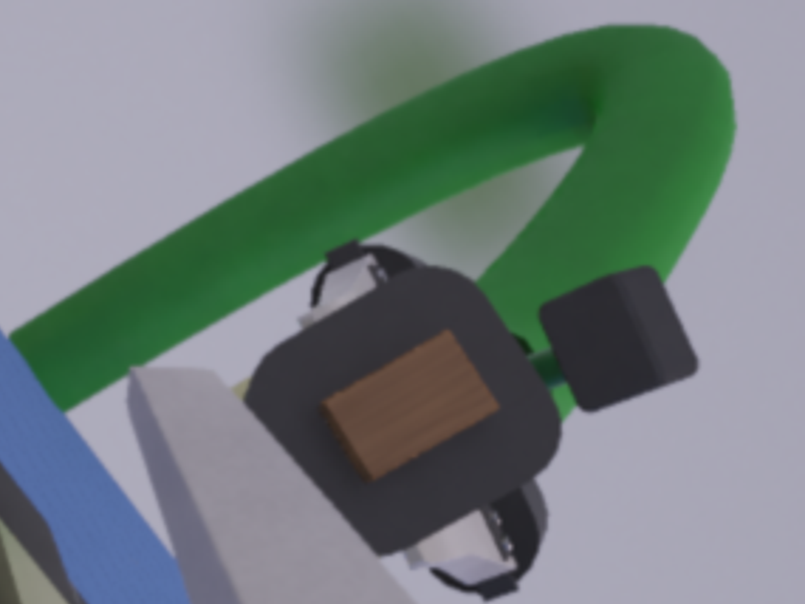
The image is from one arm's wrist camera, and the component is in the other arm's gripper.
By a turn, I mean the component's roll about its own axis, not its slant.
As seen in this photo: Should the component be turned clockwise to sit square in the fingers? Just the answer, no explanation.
yes
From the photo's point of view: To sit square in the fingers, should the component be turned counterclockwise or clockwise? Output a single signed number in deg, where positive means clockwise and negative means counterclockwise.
7
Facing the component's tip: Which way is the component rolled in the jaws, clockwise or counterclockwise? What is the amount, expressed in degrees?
7 deg counterclockwise
